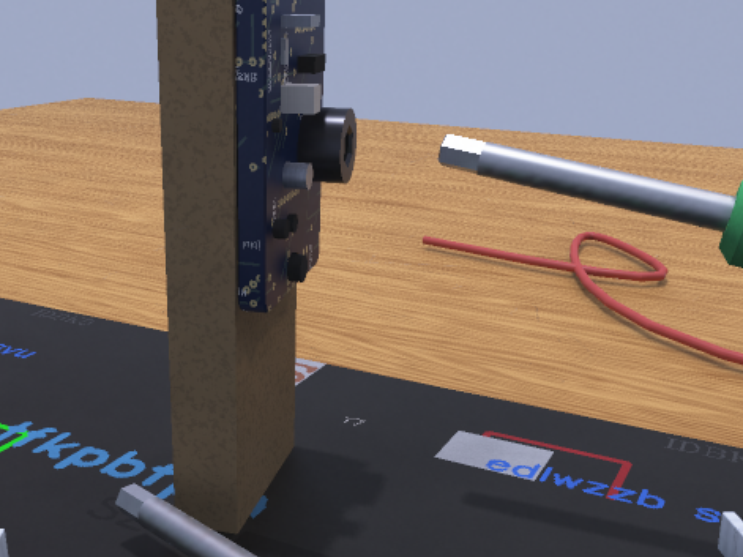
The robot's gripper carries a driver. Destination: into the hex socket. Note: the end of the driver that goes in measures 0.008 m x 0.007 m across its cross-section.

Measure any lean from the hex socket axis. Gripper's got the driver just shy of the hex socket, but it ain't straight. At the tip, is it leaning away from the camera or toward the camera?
Away
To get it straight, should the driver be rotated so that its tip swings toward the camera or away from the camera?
Toward the camera
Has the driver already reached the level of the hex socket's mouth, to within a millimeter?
no
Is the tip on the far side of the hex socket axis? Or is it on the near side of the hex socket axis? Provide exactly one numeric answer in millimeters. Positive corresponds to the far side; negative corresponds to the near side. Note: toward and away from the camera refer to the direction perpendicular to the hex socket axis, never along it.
2.8
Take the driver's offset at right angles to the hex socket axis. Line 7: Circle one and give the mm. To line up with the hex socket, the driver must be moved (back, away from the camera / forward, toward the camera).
Forward, toward the camera, 2.8 mm
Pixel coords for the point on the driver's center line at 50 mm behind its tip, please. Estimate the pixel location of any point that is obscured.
(654,197)
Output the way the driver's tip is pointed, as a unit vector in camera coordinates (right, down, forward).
[-0.89, -0.30, 0.35]
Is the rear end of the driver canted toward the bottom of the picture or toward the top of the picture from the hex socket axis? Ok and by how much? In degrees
down, 10°
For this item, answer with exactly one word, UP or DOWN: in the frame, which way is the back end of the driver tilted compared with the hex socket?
DOWN
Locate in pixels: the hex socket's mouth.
(348,146)
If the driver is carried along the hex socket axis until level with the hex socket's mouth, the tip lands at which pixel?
(351,145)
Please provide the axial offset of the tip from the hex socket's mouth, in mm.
22.8 mm
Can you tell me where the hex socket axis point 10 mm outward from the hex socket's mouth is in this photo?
(388,148)
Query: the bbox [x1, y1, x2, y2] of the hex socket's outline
[345, 129, 352, 163]
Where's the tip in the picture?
(442,149)
